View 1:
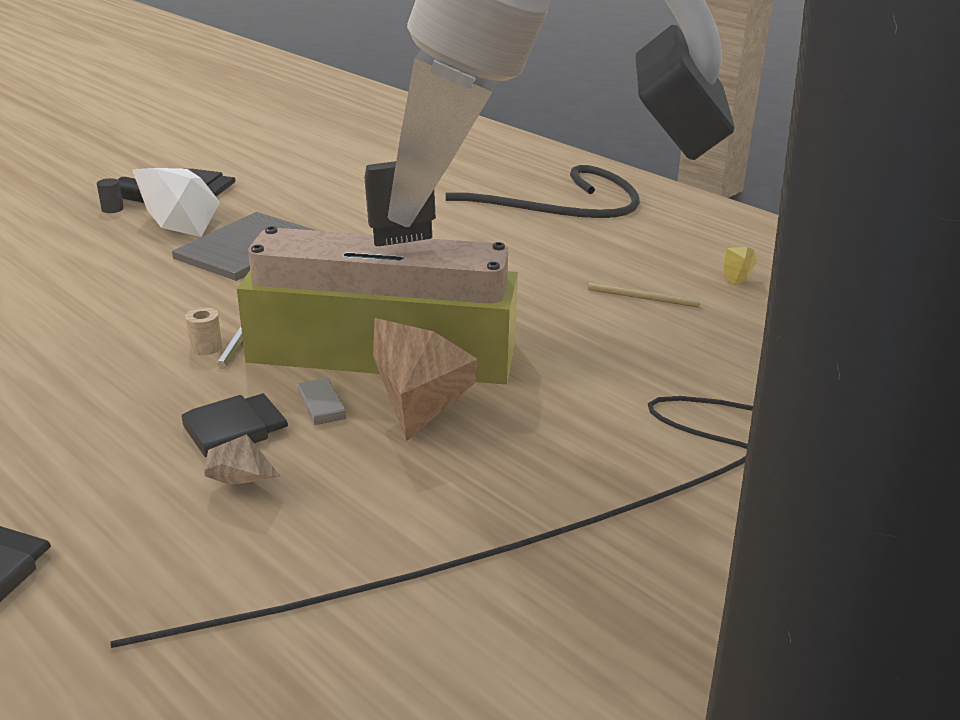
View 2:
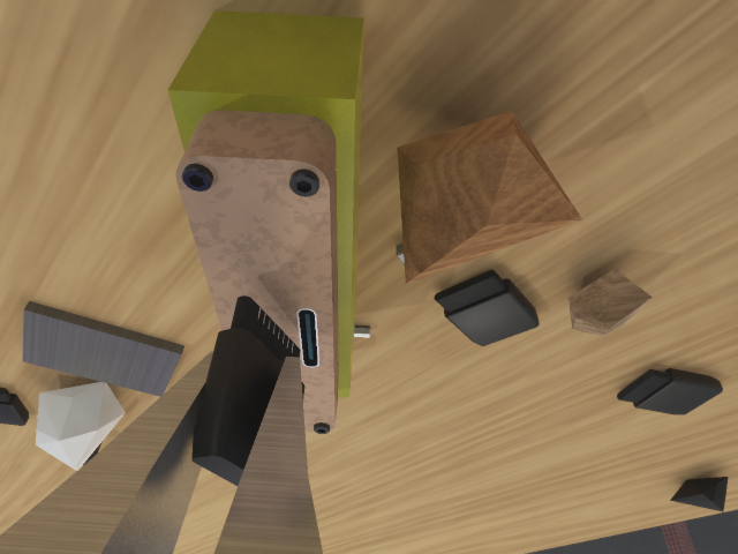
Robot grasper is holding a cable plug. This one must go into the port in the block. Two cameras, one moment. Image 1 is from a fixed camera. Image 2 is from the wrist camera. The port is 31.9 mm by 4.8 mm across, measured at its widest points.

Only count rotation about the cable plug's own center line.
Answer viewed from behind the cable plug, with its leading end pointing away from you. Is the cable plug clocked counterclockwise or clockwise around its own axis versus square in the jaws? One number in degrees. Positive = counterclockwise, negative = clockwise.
23.9

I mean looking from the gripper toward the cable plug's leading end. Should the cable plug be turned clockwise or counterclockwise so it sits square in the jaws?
clockwise
